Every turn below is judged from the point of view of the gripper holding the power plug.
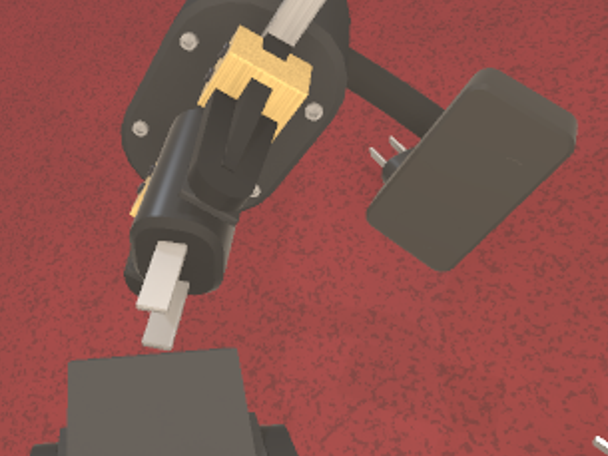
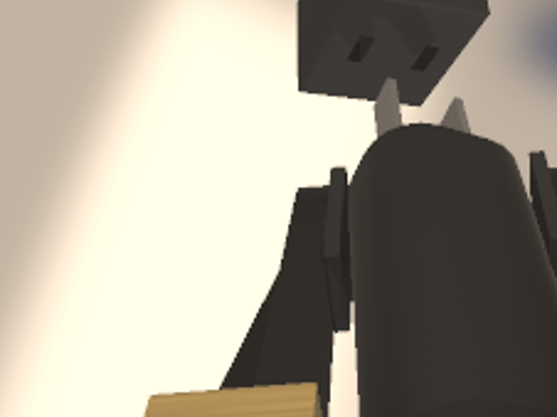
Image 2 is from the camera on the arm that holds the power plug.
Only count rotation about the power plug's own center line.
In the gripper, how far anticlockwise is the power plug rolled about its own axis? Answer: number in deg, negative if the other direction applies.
-28
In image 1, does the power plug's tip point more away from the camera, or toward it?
Toward
